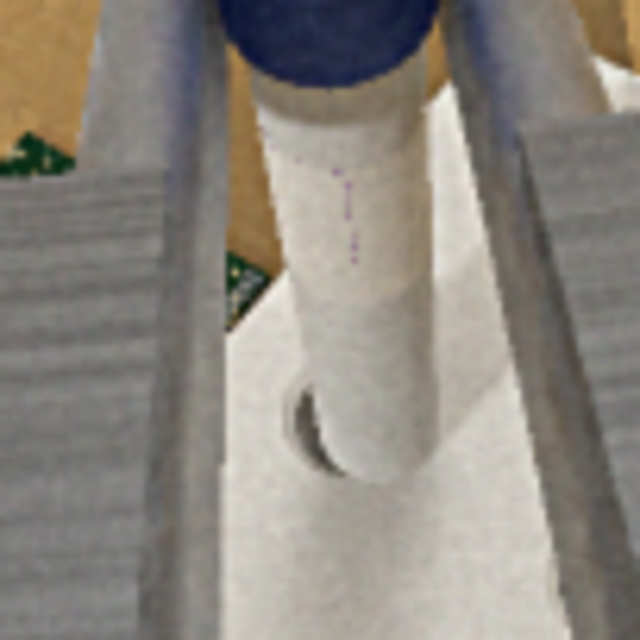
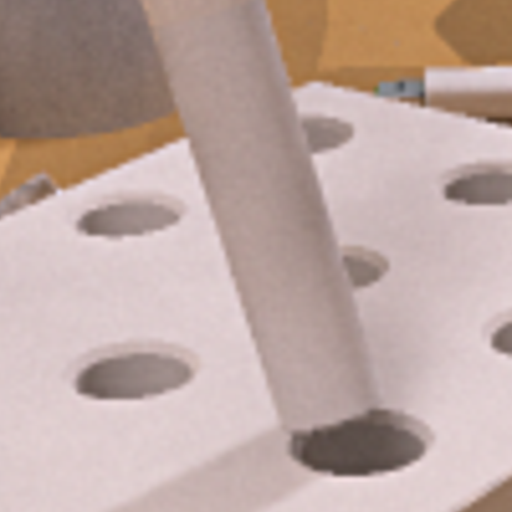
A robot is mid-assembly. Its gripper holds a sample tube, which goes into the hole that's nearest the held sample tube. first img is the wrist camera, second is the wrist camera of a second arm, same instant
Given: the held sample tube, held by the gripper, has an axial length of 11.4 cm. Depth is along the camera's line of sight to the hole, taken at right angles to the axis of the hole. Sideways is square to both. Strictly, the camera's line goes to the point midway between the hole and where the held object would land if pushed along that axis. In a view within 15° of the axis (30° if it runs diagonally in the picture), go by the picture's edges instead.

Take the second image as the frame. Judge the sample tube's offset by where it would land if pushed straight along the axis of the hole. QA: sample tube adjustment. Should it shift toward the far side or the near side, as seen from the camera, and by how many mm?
Near side, 5.1 mm
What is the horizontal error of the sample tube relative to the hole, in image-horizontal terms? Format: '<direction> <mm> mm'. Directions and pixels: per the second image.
left 3.4 mm
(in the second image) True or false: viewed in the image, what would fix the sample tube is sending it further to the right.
True
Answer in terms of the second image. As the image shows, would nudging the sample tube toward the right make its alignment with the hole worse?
No
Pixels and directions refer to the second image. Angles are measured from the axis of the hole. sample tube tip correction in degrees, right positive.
-11
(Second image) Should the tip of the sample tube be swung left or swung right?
It should be swung left.
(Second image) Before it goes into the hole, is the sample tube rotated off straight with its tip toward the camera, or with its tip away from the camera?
It's rotated with its tip toward the camera.
